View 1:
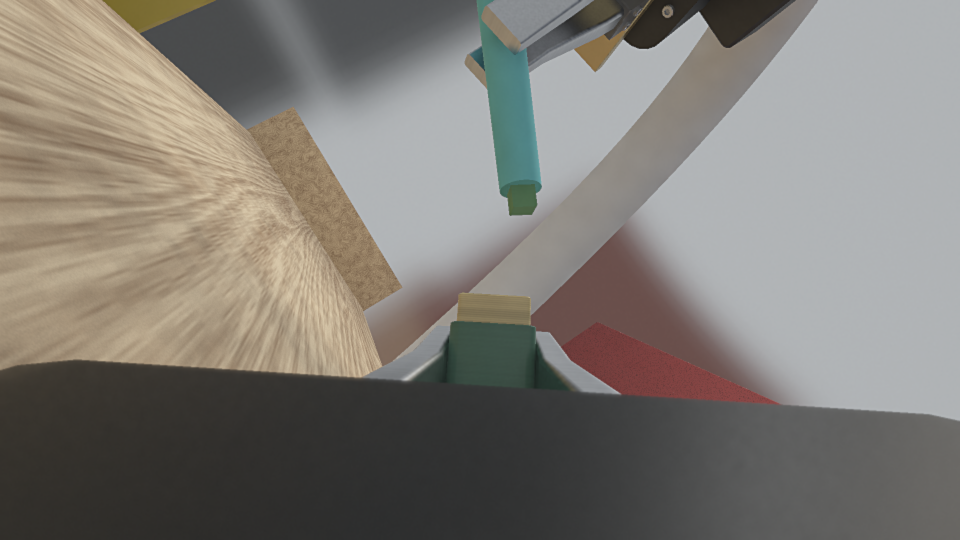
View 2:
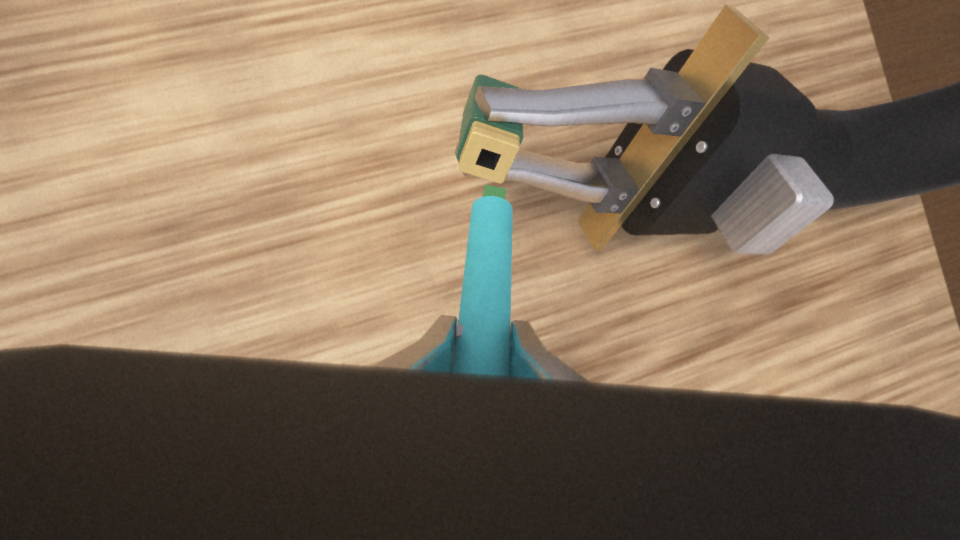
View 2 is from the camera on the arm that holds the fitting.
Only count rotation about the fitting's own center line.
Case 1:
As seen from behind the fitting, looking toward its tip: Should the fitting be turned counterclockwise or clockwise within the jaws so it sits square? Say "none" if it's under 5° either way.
Counterclockwise
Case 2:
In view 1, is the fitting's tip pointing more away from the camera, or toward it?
Toward
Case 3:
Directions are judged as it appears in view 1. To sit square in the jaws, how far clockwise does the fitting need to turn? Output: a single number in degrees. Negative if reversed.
+10.3
